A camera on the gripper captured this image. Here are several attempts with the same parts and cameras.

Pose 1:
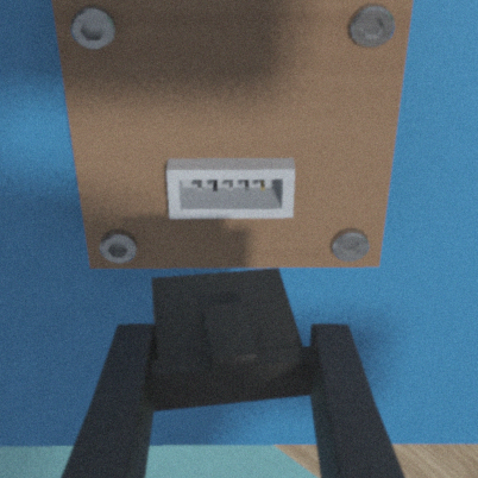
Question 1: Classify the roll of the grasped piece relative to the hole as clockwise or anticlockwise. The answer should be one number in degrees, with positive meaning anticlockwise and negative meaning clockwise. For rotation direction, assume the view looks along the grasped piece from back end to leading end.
-2
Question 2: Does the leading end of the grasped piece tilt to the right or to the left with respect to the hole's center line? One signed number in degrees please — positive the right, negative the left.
-8
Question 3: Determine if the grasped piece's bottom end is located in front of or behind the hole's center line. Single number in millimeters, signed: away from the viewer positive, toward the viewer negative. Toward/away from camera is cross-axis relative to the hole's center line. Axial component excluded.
-4
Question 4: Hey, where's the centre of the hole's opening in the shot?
(231, 194)

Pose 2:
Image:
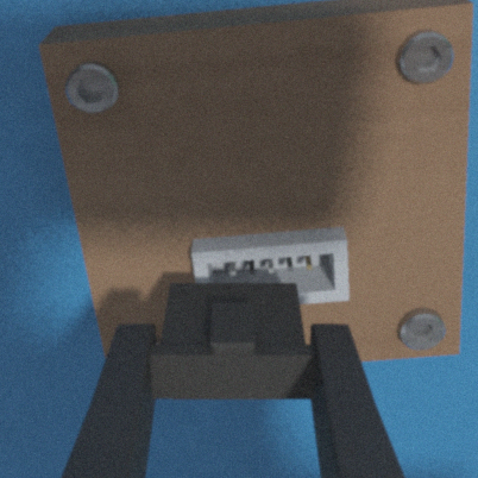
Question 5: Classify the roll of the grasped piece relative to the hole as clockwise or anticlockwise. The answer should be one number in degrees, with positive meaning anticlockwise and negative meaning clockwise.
-6
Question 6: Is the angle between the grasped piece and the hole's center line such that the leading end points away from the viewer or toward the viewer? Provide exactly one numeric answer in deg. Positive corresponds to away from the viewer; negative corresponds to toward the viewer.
4
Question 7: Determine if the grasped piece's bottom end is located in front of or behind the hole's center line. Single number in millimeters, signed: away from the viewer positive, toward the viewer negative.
1
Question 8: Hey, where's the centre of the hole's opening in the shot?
(271, 277)
